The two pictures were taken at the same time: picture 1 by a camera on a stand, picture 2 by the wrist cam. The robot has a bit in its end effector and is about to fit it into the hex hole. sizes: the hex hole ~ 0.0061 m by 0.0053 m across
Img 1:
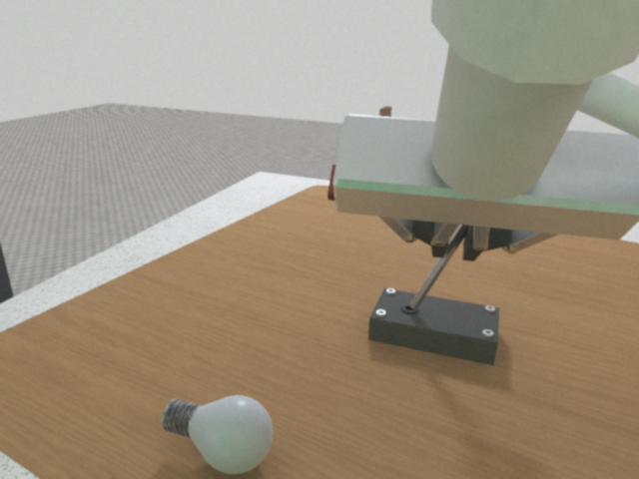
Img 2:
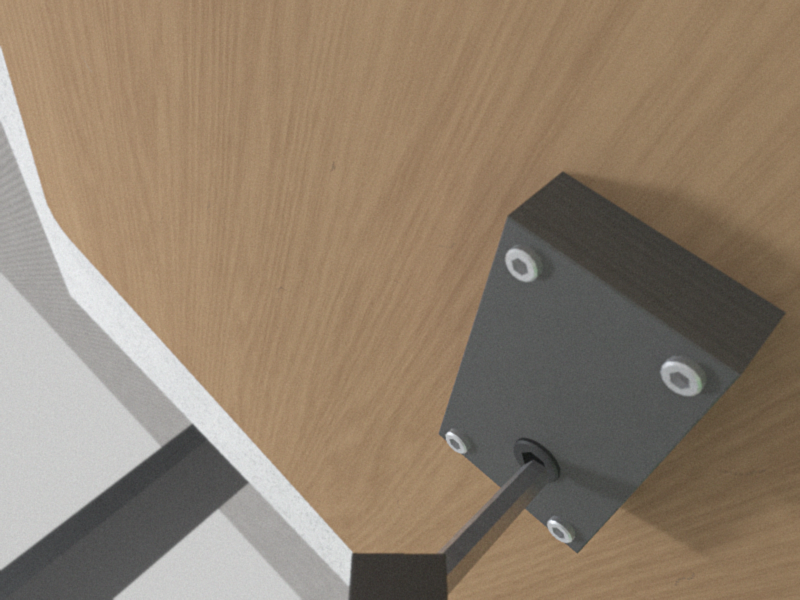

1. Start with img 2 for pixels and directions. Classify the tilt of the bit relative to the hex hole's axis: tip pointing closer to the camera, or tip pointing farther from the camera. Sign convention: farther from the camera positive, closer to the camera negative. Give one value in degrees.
23
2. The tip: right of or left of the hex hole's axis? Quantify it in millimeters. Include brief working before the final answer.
Tip at [536, 472], hex hole at [533, 463]
Gap along the axis ≈ 2.3 mm
Pushed straight in, it lands at [543, 464]
Its miss has a component of 8.3 px right
Scale that way ≈ 5.42 px/mm
Offset = 8.3 / 5.42 = 1.5 mm
=> 1.5 mm right
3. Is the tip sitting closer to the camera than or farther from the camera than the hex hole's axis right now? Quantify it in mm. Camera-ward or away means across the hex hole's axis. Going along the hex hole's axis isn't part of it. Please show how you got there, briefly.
Img 2: tip at [536, 472], hex hole at [533, 463]
Img 1: tip at [413, 306], hex hole at [409, 308]
Let g be the gap along the axis, d the offset away from img 2's camera, and s the offset to the right in img 2
s ≈ 1.5 mm
In img 2 it looks 1.0 mm out along the axis: 0.87 g + 0.49 d = 1.0
In img 1 it looks 1.7 mm across the axis (right is positive): -0.98 d - 0.21 s = 1.7
Solving: g = 2.3 mm, d = -2.1 mm
=> 2.1 mm closer
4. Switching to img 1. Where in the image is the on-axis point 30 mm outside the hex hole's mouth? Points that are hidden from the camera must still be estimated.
[414, 262]
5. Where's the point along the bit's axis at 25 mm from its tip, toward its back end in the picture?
[434, 274]
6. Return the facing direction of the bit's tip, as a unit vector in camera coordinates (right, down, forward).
[-0.39, 0.79, 0.48]
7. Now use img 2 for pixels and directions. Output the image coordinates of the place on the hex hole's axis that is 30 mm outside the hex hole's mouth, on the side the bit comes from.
[433, 577]
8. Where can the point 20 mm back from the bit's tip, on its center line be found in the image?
[486, 526]
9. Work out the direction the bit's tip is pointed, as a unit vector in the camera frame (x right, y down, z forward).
[0.57, -0.26, 0.78]
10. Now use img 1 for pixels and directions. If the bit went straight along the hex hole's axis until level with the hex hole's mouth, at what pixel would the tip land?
[412, 310]
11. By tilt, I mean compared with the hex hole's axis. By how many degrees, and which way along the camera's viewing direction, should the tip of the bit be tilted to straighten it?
3° toward the camera
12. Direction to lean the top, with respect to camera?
Away from the camera.
